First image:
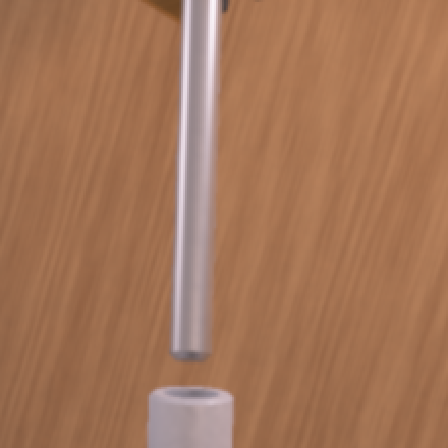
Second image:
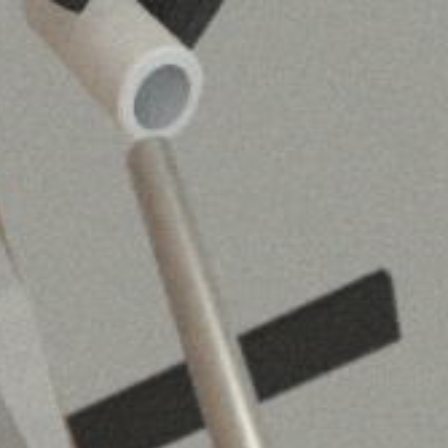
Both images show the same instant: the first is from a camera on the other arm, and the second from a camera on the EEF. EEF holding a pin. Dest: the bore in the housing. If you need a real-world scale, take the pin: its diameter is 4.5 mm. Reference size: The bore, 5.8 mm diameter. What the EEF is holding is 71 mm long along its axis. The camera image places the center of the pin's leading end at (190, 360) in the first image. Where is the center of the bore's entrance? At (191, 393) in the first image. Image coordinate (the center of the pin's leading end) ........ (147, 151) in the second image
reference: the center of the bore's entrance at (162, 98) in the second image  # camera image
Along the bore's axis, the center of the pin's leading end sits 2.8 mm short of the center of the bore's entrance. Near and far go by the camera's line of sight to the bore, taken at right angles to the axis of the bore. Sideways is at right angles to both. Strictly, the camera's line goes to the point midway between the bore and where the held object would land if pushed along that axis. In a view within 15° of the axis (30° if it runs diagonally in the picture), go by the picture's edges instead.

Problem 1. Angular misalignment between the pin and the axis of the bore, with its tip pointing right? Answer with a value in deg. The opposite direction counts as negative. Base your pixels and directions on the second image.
+16
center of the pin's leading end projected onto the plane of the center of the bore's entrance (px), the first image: (189, 386)
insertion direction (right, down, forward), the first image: [-0.04, 1.00, 0.09]
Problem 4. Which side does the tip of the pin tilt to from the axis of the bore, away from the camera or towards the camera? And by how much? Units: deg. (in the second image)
towards, 1°
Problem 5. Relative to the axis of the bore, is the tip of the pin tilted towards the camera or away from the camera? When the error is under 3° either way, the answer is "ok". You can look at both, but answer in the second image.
ok
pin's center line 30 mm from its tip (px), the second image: (229, 407)
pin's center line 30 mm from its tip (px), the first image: (199, 92)
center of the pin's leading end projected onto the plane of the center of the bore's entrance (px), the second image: (135, 137)
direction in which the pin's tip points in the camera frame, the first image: [-0.03, 0.98, -0.19]
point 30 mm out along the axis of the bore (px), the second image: (332, 272)
